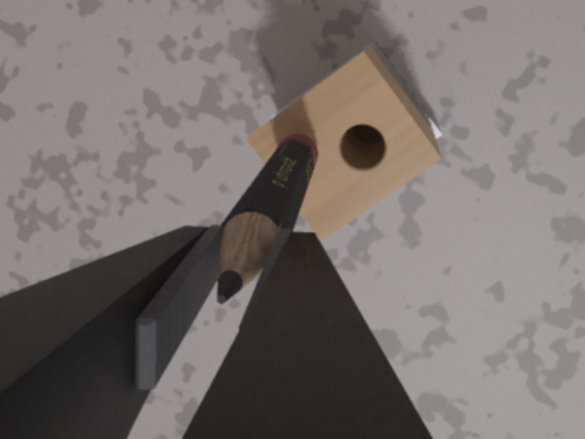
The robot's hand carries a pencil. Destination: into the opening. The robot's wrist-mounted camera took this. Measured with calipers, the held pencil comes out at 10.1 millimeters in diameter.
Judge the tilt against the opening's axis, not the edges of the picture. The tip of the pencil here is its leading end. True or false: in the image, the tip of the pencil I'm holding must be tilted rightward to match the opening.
True
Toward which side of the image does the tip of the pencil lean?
Left
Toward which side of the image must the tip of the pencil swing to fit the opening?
Right
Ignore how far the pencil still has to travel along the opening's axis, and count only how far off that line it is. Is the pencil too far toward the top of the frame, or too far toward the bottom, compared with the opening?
Too far toward the bottom
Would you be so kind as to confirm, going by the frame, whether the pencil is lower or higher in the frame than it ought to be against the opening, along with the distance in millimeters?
Lower, 1.3 mm
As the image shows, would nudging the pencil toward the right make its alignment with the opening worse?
No
